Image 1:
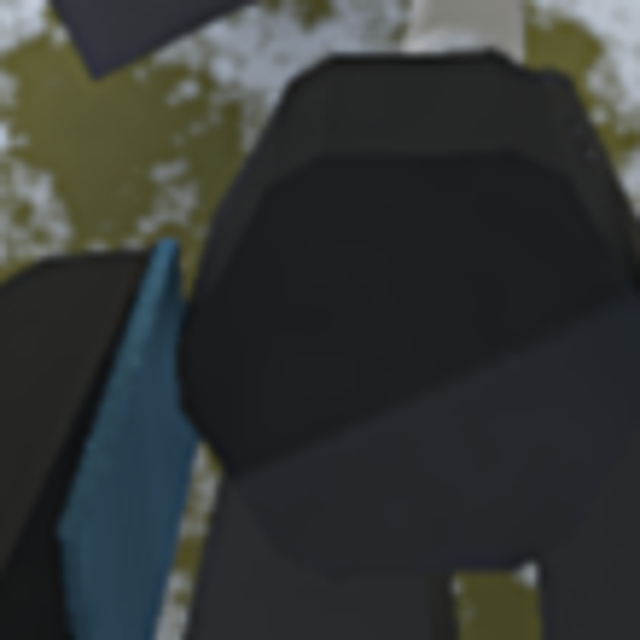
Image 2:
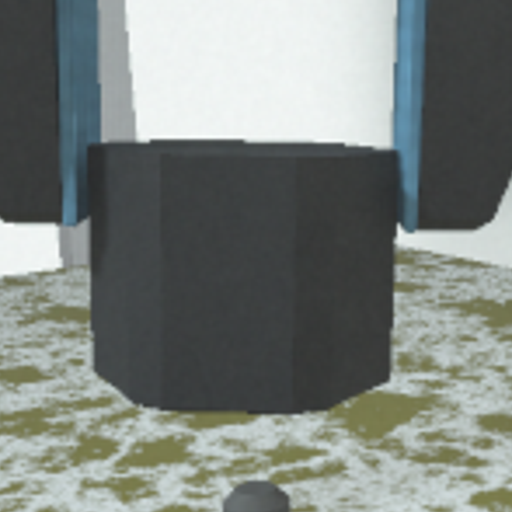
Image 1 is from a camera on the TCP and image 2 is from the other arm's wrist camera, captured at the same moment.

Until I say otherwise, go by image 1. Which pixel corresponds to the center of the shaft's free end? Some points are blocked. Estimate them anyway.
(438, 238)

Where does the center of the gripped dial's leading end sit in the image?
(417, 230)

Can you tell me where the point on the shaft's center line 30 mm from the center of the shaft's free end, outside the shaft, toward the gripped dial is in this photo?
(404, 498)

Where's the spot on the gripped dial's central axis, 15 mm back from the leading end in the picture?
(421, 347)

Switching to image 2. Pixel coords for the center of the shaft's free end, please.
(255, 487)

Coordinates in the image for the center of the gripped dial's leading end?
(242, 374)

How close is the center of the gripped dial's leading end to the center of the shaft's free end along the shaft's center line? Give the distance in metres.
0.0079 m

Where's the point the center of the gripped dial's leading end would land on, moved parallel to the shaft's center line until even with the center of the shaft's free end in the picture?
(249, 471)

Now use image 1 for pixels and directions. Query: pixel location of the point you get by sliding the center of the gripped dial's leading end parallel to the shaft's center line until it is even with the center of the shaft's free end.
(425, 180)

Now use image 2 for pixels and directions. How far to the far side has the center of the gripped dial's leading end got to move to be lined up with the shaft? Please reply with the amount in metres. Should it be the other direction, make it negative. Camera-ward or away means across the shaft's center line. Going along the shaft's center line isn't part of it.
-0.0037

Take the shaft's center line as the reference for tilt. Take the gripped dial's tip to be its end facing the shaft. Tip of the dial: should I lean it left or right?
Right.

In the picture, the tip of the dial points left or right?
left
